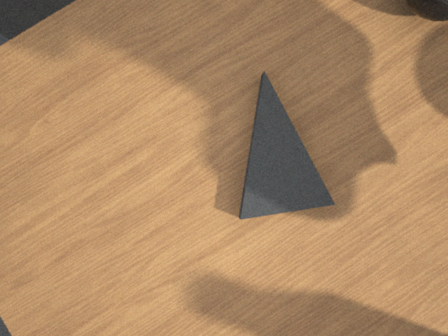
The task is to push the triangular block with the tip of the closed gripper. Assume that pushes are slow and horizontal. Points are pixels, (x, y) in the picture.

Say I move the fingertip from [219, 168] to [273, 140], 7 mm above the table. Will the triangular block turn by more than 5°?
Yes.
